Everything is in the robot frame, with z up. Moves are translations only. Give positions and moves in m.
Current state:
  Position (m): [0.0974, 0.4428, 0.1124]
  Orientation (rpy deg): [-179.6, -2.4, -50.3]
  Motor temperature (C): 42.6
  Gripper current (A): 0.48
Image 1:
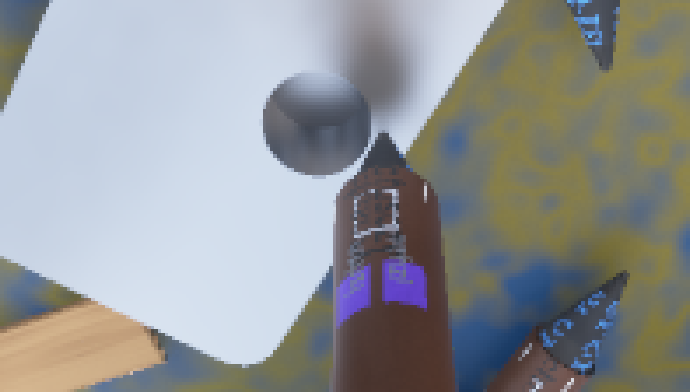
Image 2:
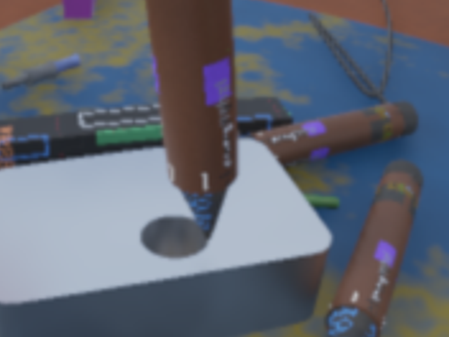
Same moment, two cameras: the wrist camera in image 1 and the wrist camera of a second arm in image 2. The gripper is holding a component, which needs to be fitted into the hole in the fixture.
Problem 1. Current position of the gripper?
[0.0974, 0.4428, 0.1124]
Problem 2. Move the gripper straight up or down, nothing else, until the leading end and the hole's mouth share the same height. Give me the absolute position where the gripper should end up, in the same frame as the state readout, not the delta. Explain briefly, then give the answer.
Now at [0.0974, 0.4428, 0.1124]
Move by [0.0000, 0.0000, -0.0053]
x: 0.0974 + 0.0000 = 0.0974
y: 0.4428 + 0.0000 = 0.4428
z: 0.1124 - 0.0053 = 0.1071
So: [0.0974, 0.4428, 0.1071]
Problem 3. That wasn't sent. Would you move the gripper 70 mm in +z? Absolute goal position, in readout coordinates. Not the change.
[0.0974, 0.4428, 0.1824]
